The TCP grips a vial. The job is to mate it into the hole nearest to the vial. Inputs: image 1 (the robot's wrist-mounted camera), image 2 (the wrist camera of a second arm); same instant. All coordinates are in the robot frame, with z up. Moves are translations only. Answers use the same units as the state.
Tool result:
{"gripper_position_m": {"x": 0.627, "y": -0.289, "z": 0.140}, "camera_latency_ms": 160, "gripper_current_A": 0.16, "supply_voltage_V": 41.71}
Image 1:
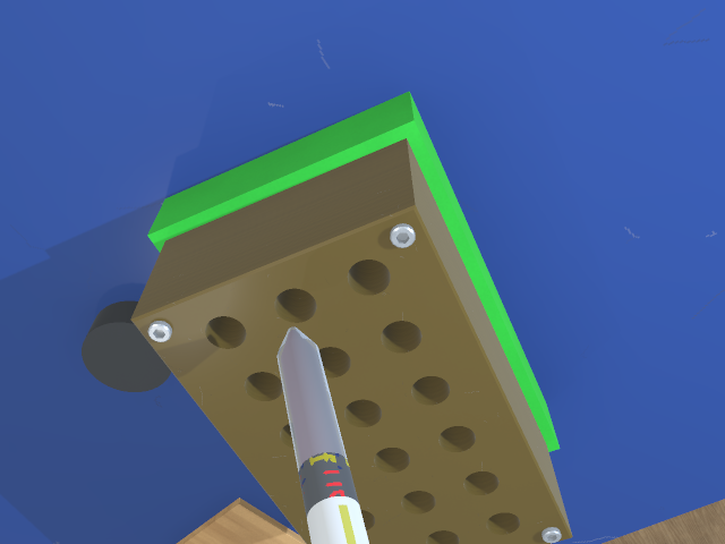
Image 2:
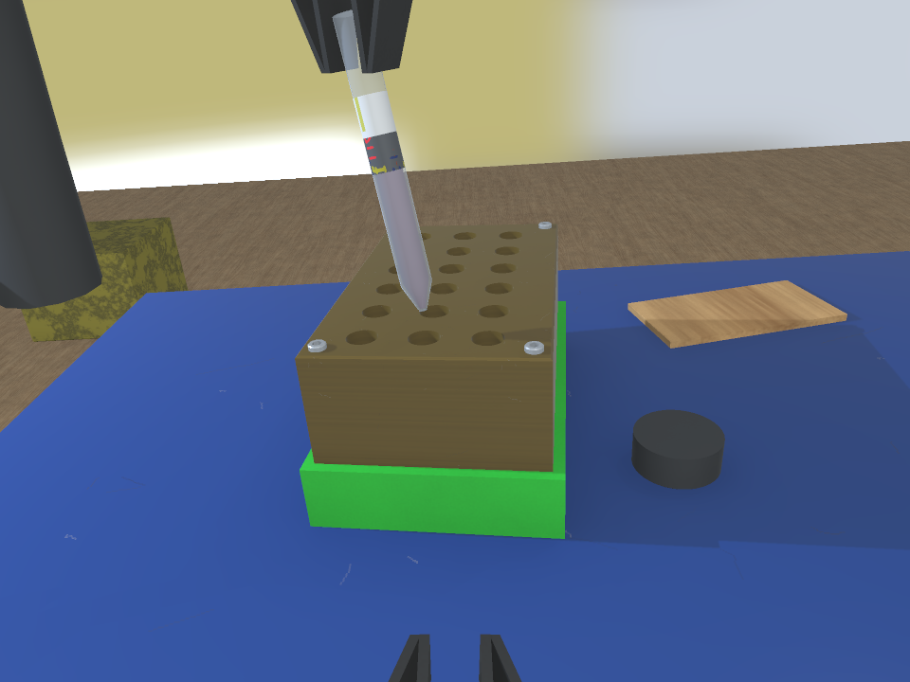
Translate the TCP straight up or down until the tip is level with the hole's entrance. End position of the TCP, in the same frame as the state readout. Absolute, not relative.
{"x": 0.627, "y": -0.289, "z": 0.131}
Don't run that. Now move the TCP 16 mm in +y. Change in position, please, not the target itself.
{"x": 0.000, "y": 0.016, "z": 0.000}
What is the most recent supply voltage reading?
41.71 V
